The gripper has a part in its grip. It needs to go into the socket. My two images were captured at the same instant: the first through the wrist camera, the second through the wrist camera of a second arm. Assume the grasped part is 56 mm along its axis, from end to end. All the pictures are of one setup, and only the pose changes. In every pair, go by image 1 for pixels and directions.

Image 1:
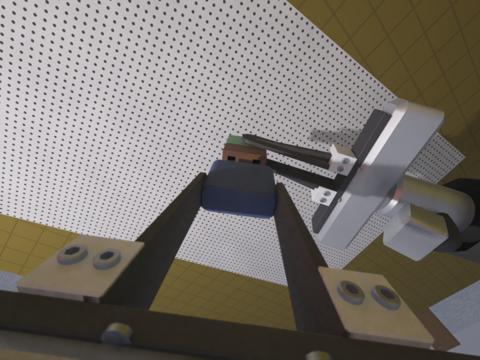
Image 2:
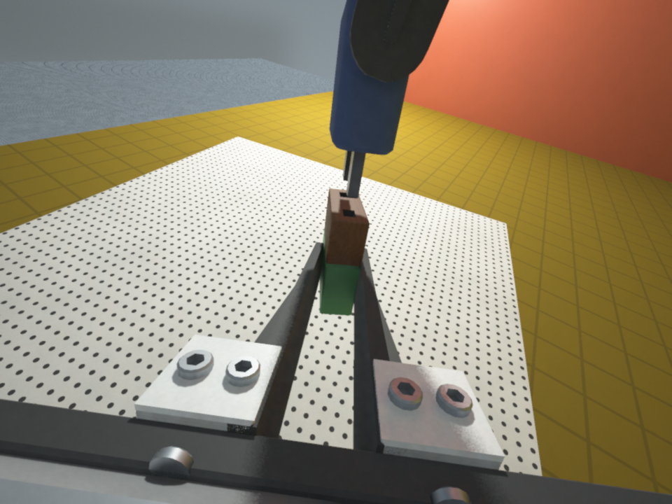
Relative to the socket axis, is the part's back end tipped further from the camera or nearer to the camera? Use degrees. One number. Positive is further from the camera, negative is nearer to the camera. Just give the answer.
0.0
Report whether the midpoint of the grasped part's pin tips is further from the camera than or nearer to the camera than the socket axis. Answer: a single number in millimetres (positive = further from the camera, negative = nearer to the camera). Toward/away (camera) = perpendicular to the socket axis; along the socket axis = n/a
0
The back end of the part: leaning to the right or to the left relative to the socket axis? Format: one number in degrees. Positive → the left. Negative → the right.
0.0
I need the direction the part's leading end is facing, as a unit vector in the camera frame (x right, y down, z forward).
[0.07, -0.49, 0.87]
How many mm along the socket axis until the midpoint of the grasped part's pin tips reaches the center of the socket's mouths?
7 mm

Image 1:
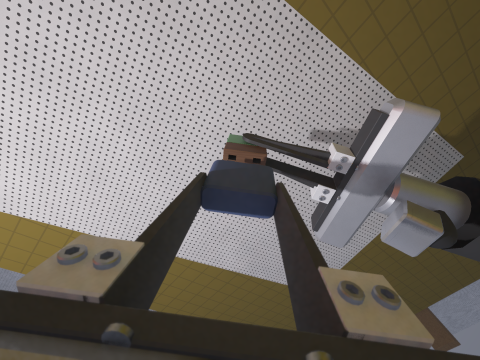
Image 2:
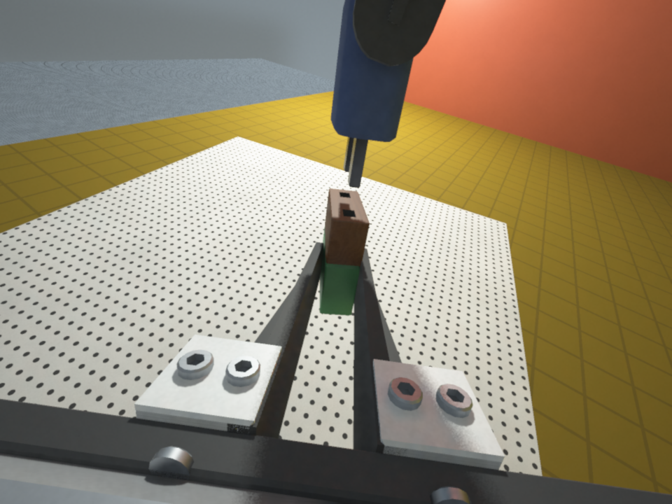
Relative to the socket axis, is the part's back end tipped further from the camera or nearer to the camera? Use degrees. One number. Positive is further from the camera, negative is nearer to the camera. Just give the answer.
-0.4
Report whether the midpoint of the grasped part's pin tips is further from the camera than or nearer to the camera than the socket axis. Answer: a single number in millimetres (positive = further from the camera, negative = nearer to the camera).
0
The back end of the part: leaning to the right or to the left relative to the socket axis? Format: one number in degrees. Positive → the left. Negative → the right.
0.2
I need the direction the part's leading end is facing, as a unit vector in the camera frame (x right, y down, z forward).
[0.07, -0.49, 0.87]
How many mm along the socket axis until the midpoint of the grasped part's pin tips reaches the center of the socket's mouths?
11 mm
